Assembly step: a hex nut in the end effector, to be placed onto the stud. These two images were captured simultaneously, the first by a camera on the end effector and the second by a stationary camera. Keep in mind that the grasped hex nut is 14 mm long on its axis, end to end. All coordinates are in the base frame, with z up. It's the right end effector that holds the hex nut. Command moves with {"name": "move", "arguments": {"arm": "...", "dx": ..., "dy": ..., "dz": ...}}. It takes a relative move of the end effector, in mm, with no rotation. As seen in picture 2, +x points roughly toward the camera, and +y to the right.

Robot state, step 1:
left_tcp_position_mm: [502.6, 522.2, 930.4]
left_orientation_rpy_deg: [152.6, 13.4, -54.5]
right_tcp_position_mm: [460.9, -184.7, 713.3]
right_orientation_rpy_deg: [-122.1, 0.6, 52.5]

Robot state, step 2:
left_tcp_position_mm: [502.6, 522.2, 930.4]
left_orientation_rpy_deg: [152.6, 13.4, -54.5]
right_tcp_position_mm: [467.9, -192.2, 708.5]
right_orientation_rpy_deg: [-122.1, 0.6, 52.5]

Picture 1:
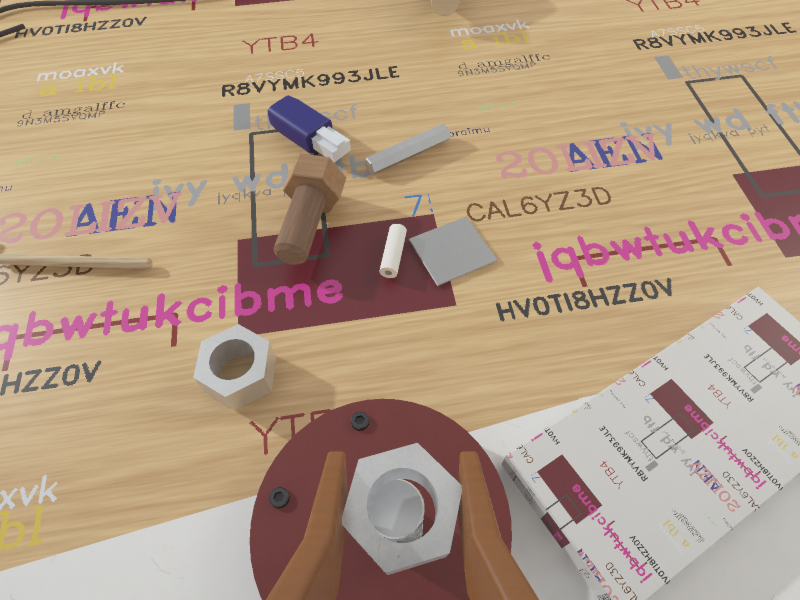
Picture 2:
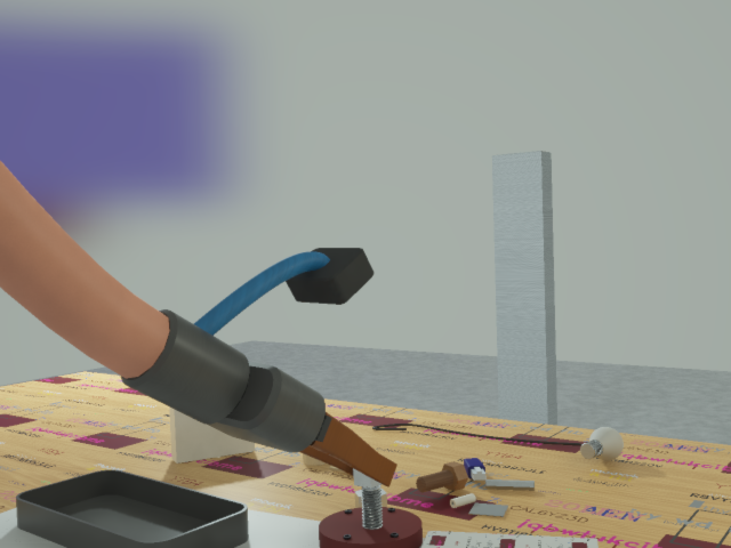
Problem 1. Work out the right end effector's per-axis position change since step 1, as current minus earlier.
[7.0, -7.5, -4.8]
